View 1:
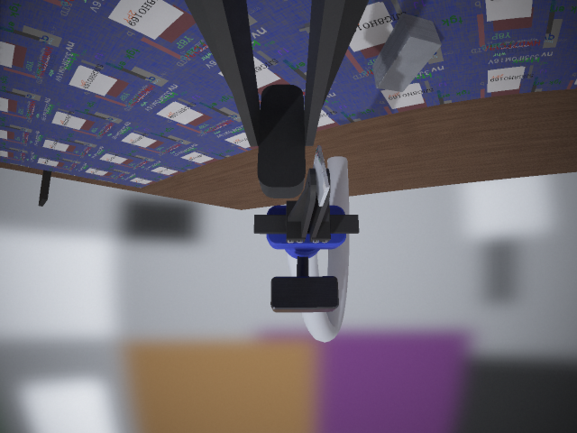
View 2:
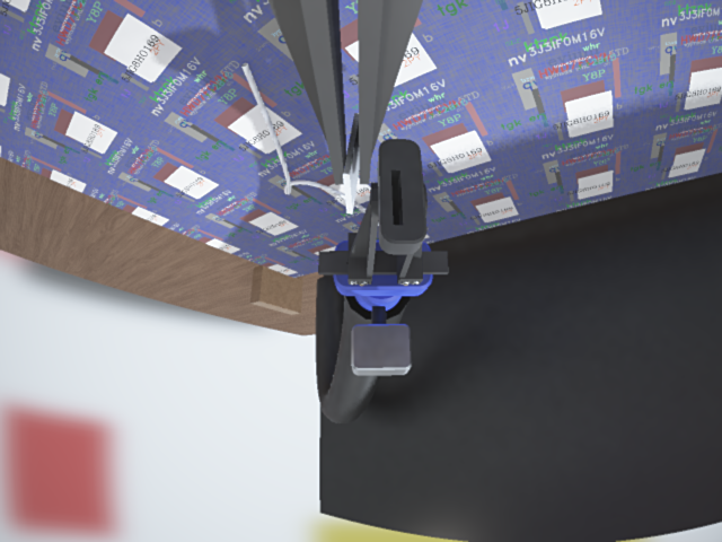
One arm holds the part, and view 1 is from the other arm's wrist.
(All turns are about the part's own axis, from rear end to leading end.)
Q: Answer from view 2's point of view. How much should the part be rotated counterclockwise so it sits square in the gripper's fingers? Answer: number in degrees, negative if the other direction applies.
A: +8
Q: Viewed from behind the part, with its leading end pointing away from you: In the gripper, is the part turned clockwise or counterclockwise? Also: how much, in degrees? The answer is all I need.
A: clockwise, 8 deg
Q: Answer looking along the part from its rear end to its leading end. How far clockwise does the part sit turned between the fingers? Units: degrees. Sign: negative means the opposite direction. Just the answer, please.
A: +8
